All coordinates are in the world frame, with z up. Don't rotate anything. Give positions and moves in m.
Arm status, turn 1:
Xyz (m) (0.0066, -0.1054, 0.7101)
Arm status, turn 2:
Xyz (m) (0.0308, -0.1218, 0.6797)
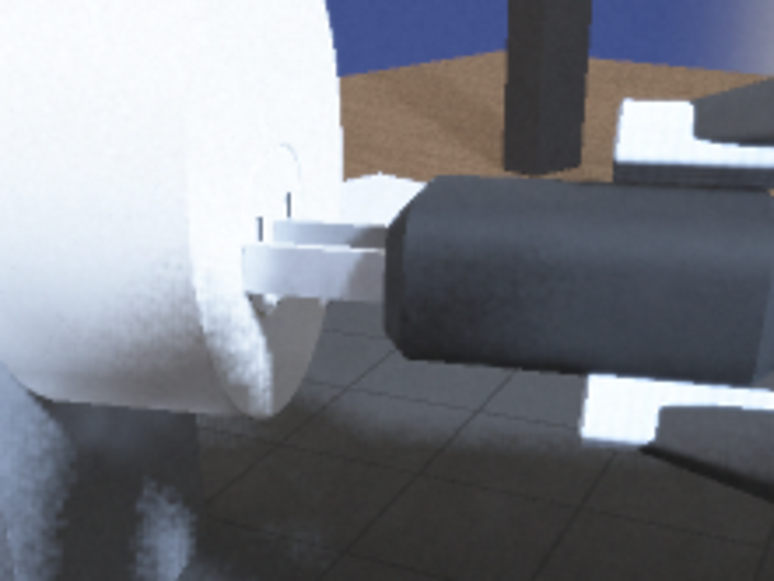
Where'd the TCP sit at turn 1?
(0.0066, -0.1054, 0.7101)
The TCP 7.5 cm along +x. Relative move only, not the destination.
(0.0750, 0.0000, 0.0000)
